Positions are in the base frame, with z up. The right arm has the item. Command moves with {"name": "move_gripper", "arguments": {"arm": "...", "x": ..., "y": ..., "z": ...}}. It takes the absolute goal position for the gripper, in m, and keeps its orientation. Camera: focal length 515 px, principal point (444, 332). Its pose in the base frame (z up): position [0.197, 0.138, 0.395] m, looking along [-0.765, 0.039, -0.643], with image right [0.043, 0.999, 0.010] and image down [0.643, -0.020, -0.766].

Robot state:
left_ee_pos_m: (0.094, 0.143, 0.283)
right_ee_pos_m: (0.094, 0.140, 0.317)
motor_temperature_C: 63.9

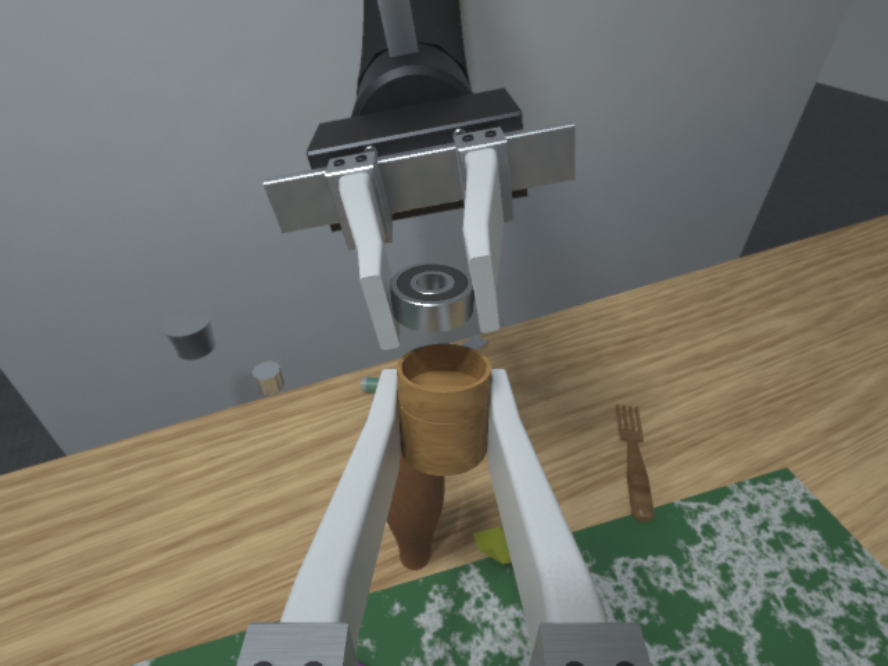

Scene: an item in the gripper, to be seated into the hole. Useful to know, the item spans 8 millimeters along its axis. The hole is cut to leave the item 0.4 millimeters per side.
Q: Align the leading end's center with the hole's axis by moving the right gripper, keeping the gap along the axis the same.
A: {"name": "move_gripper", "arguments": {"arm": "right", "x": 0.102, "y": 0.143, "z": 0.319}}
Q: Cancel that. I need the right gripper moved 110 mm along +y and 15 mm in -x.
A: {"name": "move_gripper", "arguments": {"arm": "right", "x": 0.079, "y": 0.250, "z": 0.317}}
